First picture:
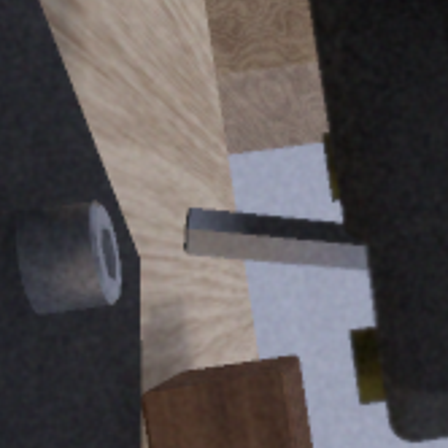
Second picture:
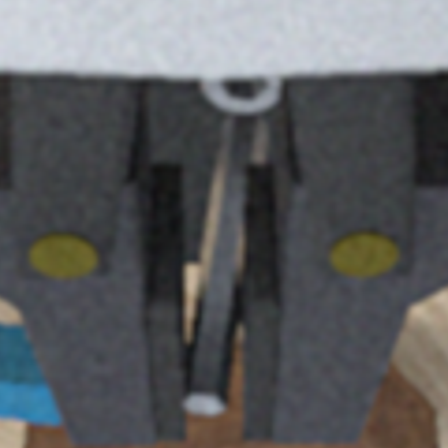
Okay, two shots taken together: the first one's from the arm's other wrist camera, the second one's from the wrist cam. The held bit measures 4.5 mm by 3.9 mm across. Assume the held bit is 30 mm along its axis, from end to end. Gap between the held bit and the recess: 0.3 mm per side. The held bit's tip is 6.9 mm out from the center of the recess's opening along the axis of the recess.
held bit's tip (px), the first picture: [186, 231]
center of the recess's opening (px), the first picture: [108, 252]
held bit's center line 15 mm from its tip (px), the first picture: [359, 247]
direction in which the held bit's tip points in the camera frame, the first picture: [-0.98, -0.09, -0.19]
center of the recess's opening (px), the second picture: [244, 84]
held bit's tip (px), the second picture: [247, 121]
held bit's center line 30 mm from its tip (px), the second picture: [202, 402]
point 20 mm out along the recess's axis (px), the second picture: [248, 230]
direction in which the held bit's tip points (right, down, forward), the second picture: [0.14, -0.93, 0.33]
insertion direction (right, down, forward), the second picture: [-0.01, -0.86, 0.51]
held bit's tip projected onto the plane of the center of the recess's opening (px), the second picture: [245, 75]
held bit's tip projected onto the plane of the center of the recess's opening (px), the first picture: [104, 242]

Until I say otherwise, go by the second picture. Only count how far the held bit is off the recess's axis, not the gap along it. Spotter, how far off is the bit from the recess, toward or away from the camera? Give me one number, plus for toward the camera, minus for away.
+1.4 mm

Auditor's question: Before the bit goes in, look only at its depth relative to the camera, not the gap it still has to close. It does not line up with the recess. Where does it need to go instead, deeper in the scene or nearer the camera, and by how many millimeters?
Deeper in the scene, 1.4 mm

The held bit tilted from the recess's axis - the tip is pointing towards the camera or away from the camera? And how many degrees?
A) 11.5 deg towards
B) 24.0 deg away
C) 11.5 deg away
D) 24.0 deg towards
A

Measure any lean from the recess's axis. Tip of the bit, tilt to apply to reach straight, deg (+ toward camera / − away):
-11.5°

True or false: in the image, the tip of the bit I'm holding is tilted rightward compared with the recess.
True

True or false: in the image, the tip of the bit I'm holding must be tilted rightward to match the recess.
False
